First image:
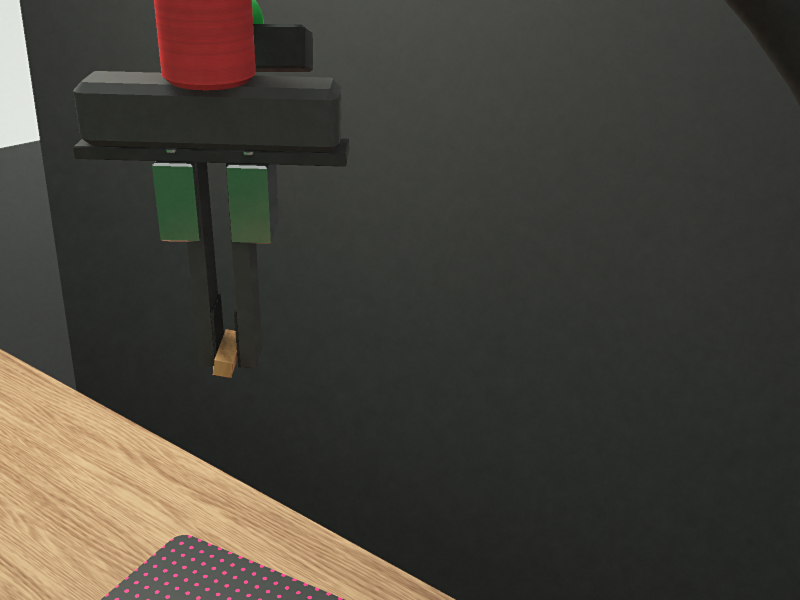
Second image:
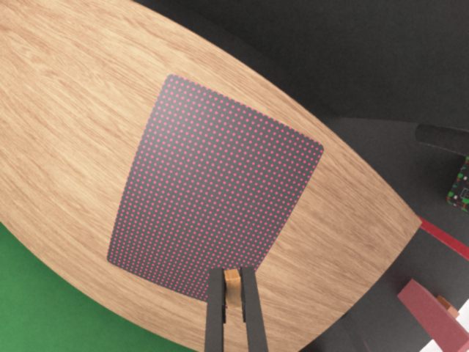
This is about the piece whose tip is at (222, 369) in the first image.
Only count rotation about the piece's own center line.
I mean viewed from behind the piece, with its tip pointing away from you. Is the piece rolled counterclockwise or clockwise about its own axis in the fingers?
Counterclockwise

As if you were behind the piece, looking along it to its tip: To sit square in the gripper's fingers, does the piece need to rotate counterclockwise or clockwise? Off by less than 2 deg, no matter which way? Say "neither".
Clockwise
